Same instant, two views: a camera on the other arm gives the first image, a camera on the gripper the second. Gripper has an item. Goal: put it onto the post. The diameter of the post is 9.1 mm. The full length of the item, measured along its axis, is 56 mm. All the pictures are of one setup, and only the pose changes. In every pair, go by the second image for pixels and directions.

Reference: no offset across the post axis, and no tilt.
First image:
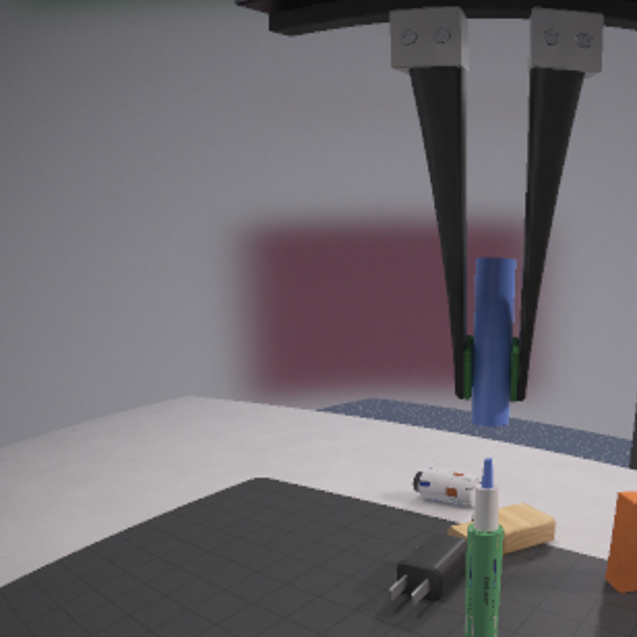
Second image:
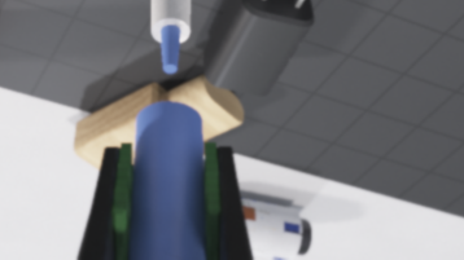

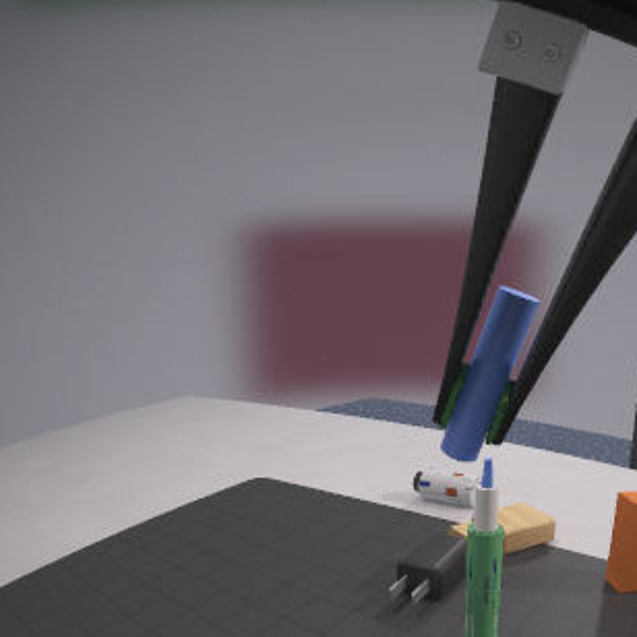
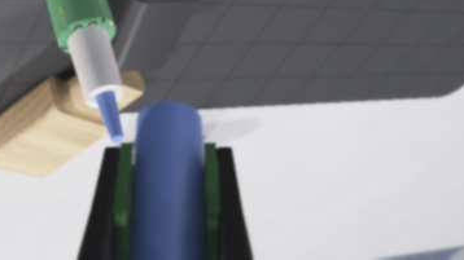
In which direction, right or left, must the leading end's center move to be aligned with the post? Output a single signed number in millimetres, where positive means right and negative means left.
-10.7

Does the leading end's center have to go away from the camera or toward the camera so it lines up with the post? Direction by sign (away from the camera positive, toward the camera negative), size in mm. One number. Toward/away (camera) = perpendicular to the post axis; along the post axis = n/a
8.7
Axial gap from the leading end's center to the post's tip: 4.4 mm

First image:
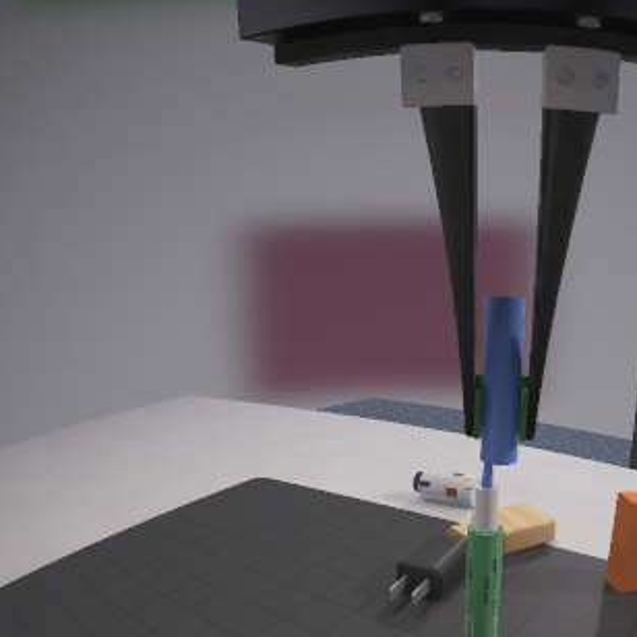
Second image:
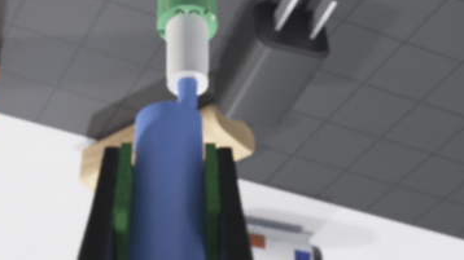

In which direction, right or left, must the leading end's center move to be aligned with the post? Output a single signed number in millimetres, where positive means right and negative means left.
3.6

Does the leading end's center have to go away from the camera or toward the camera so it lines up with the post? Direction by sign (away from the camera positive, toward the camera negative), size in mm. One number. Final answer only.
1.8
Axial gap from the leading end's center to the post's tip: 0.2 mm

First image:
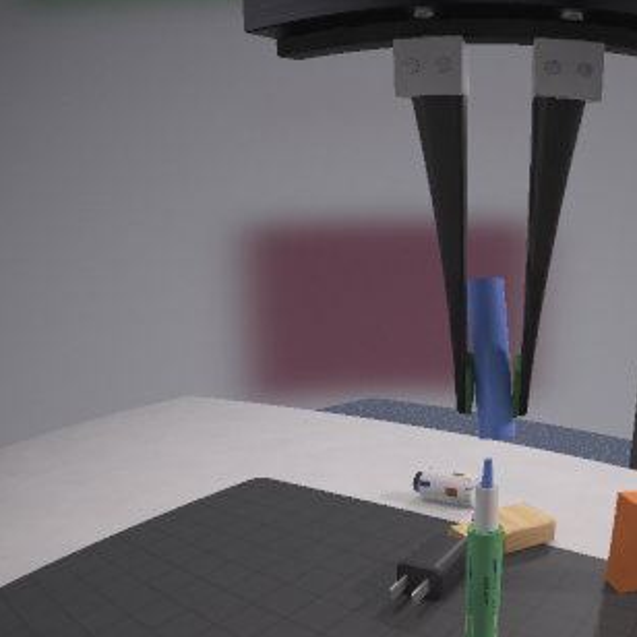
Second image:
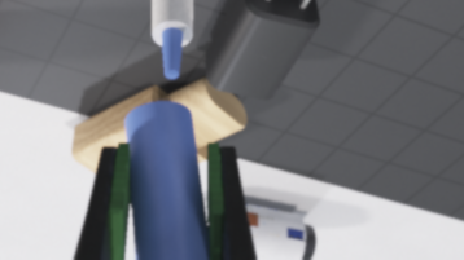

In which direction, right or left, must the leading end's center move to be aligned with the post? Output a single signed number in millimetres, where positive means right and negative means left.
2.4

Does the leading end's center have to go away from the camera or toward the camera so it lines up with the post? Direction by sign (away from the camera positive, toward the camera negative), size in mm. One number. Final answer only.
-4.6
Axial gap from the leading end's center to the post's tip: 6.8 mm

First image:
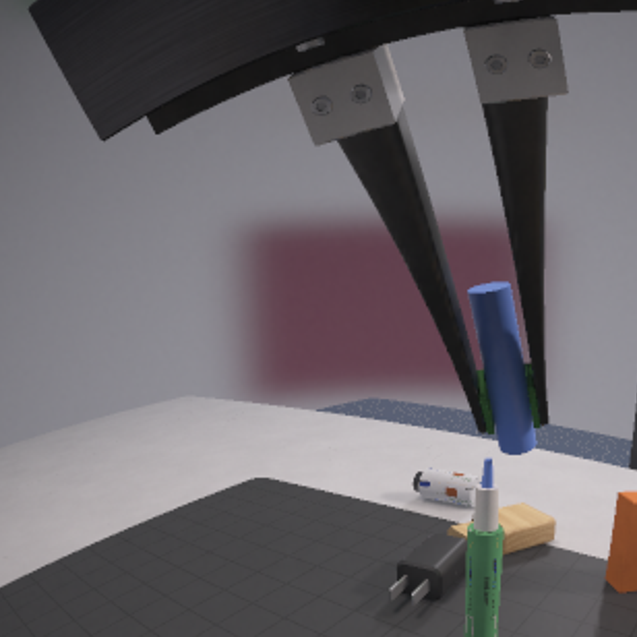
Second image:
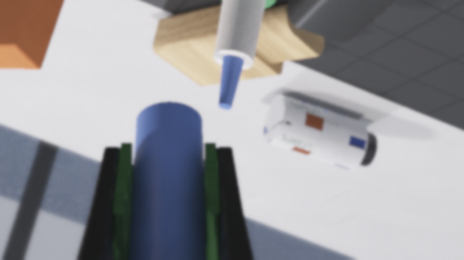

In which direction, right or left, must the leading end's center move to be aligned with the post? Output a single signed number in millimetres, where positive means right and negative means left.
10.0

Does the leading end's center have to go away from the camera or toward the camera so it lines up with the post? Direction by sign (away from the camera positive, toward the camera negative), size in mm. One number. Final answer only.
0.8
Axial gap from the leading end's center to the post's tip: 5.6 mm

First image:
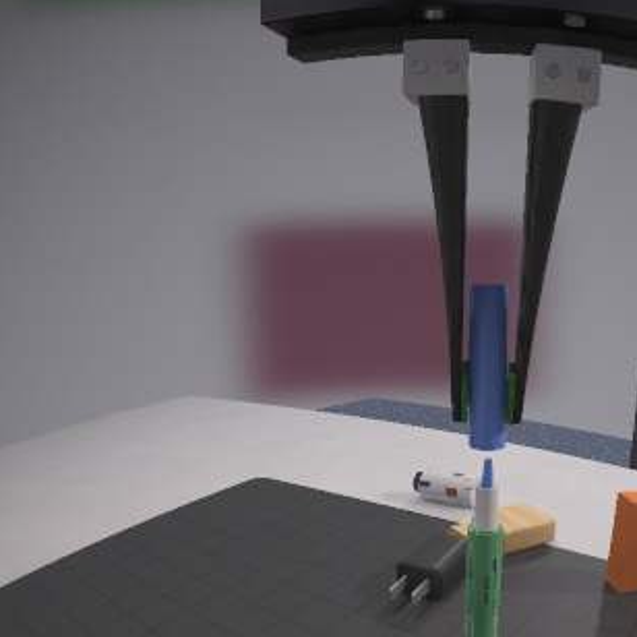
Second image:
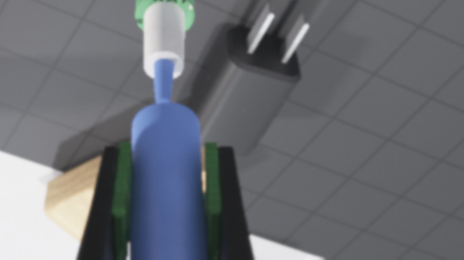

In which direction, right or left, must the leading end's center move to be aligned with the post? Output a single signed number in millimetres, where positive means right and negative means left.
-0.6

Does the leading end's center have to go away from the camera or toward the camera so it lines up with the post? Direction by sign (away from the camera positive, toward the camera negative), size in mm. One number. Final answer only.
-1.7
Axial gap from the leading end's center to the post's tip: 4.2 mm
